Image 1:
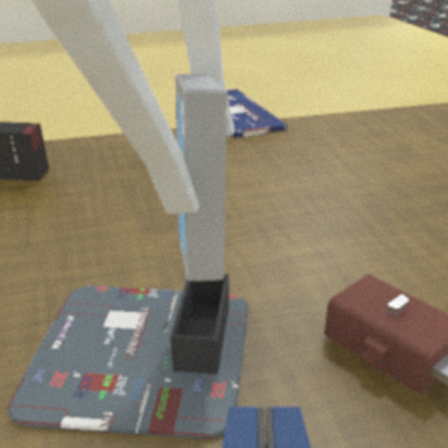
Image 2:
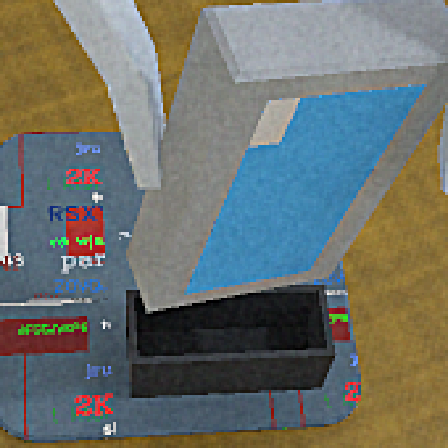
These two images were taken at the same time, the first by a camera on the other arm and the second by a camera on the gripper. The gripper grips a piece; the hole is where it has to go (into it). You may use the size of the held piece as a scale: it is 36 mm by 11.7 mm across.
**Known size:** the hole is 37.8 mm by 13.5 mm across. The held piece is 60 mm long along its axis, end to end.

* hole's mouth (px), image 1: (201, 303)
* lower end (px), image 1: (199, 259)
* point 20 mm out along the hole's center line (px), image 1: (200, 258)
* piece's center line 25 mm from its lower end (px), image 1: (199, 190)
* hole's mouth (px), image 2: (231, 322)
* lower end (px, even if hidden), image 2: (229, 268)
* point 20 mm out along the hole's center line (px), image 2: (241, 270)
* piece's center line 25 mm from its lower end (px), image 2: (269, 187)
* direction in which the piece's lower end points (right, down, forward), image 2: [-0.31, 0.41, 0.86]
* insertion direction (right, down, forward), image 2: [-0.15, 0.41, 0.90]
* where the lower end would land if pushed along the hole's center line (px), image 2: (220, 323)
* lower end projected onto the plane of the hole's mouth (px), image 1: (201, 306)
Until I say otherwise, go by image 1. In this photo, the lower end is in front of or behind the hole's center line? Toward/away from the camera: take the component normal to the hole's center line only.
in front
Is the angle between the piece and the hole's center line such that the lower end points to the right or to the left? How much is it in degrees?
2° left
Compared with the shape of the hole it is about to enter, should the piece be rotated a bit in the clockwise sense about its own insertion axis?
Yes
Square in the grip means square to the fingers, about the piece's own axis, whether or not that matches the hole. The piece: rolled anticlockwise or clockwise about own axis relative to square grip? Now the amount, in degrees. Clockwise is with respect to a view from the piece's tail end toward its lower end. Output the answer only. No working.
23° anticlockwise
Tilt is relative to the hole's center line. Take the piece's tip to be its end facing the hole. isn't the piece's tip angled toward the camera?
yes
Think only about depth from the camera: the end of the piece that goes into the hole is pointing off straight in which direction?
Toward the camera
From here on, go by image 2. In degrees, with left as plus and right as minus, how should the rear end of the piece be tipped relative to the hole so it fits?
+9°
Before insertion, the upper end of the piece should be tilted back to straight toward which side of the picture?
Left
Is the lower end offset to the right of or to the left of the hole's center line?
left
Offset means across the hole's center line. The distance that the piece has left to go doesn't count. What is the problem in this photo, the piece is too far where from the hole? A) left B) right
A
